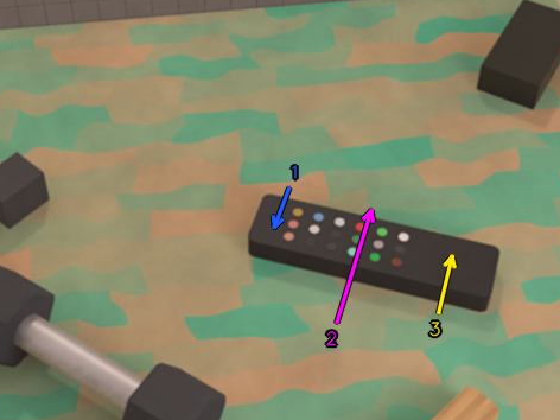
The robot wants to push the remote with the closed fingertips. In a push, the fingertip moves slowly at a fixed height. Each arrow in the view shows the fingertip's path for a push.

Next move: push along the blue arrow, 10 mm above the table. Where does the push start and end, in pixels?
From (289, 188) to (274, 227)

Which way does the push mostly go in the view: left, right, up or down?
down

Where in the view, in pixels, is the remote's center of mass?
(372, 251)

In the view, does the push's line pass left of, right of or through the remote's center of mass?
Left of it

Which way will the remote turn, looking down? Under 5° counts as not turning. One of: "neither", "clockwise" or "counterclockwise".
counterclockwise
